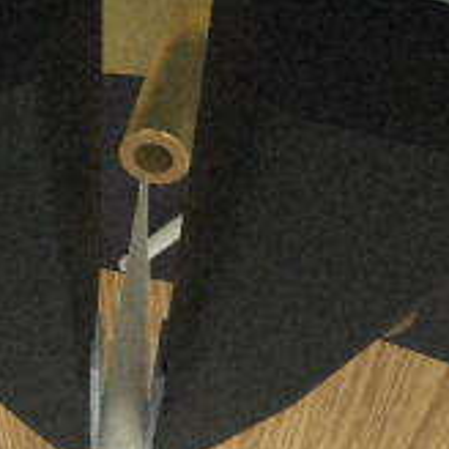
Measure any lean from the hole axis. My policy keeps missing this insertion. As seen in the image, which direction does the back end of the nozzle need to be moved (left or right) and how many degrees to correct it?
Left, 6 degrees

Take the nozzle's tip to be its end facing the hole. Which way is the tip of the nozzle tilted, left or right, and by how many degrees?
Left, 6 degrees

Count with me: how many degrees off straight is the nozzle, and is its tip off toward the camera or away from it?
5 degrees, away from the camera.

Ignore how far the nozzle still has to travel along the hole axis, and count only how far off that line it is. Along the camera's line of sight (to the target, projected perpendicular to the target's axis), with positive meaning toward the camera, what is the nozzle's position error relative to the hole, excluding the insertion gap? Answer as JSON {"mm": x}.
{"mm": 3.7}

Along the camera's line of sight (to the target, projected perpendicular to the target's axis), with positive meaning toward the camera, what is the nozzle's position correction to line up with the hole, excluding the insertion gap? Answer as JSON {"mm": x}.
{"mm": -3.7}
